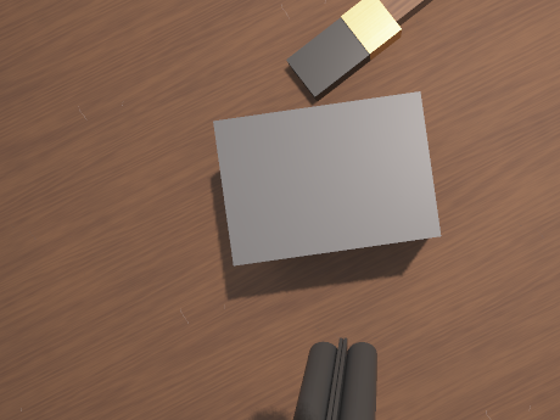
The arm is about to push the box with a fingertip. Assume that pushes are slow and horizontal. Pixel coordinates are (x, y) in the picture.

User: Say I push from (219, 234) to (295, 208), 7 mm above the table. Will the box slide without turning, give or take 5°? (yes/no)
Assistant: yes

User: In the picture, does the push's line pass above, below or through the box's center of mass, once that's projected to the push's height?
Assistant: Through it

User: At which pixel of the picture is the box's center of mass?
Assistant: (334, 186)

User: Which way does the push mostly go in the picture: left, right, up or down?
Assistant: right
